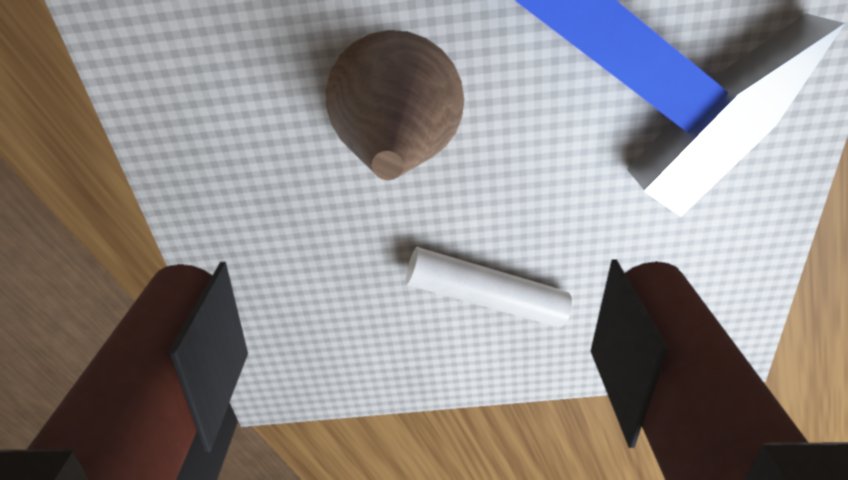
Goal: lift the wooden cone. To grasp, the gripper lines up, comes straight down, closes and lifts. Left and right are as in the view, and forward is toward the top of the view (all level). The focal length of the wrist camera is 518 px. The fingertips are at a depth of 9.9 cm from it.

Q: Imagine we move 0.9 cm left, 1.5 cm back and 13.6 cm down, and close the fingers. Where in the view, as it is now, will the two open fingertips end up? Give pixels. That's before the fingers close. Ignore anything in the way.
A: [316, 132] and [477, 132]

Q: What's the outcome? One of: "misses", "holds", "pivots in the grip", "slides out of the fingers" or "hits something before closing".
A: holds

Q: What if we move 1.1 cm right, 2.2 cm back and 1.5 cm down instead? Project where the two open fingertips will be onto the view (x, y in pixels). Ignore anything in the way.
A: [322, 341] and [612, 339]

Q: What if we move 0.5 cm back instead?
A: [243, 329] and [594, 327]

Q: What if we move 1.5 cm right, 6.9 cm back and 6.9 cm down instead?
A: [368, 336] and [552, 334]

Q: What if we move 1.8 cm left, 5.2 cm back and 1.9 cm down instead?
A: [228, 412] and [479, 410]

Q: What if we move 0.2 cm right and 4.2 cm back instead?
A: [281, 450] and [575, 448]

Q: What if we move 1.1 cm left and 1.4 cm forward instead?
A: [161, 247] and [553, 244]

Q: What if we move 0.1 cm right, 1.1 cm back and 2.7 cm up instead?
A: [207, 475] and [646, 471]

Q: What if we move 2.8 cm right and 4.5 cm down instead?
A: [392, 199] and [652, 198]
